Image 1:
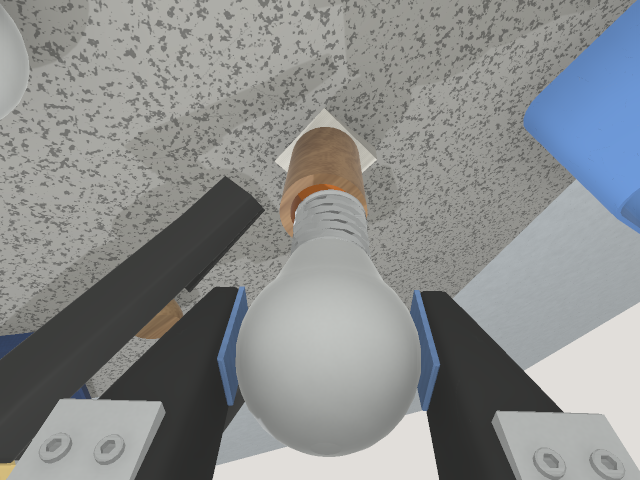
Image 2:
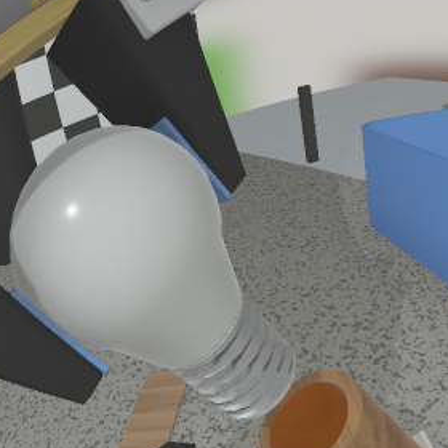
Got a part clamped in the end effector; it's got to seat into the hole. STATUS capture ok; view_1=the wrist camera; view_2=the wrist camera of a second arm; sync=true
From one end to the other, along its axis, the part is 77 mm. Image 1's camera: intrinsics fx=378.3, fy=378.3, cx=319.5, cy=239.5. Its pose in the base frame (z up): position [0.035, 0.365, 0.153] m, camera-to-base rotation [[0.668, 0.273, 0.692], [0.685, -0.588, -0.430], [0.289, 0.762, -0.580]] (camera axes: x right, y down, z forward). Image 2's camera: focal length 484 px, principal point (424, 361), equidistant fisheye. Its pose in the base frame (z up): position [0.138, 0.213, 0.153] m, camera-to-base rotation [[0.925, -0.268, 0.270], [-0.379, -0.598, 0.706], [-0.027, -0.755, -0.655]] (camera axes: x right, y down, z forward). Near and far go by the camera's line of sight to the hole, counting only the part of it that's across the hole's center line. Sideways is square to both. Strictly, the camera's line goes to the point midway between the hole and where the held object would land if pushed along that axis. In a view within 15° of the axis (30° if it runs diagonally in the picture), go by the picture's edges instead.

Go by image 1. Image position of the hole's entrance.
(323, 214)

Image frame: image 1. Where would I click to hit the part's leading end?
(330, 217)

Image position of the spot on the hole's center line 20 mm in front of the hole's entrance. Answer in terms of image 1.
(322, 242)

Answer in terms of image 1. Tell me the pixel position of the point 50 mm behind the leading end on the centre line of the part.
(328, 337)

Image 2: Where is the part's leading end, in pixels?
(258, 381)

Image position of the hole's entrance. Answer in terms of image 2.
(307, 423)

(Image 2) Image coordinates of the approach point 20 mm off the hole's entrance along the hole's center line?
(260, 383)

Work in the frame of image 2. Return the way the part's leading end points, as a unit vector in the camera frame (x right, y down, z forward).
[0.33, 0.55, 0.77]

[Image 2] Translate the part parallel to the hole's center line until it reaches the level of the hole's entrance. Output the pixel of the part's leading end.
(292, 410)

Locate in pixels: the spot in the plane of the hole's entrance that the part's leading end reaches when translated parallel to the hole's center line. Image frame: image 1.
(331, 197)

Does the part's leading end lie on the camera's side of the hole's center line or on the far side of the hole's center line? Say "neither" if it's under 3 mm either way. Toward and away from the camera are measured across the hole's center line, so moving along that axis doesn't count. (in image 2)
far side

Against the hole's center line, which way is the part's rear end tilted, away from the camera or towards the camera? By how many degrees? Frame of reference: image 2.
towards, 6.5 degrees

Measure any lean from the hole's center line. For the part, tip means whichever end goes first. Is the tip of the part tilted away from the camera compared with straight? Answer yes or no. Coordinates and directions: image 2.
yes

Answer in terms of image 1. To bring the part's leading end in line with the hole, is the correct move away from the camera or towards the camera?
away
